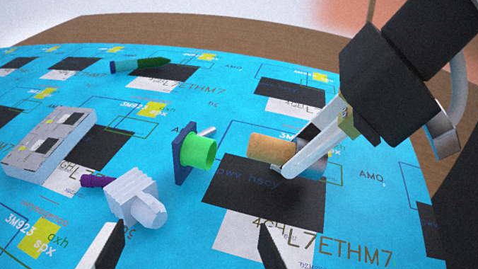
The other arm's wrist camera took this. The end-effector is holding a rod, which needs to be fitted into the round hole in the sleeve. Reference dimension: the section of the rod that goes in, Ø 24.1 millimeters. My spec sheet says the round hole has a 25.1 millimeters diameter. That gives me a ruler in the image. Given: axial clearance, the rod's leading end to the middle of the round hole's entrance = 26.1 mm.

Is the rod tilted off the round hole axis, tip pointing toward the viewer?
yes

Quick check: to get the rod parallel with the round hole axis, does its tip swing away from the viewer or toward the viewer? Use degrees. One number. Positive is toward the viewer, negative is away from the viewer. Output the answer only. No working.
-14
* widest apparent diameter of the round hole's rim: 28 px
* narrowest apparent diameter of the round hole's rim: 8 px
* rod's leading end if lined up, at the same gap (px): (239, 163)
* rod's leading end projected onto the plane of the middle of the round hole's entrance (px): (221, 137)
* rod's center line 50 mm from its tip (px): (300, 157)
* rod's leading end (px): (248, 144)
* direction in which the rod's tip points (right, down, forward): [-0.97, -0.23, 0.07]

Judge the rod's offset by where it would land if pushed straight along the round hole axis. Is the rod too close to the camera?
No.
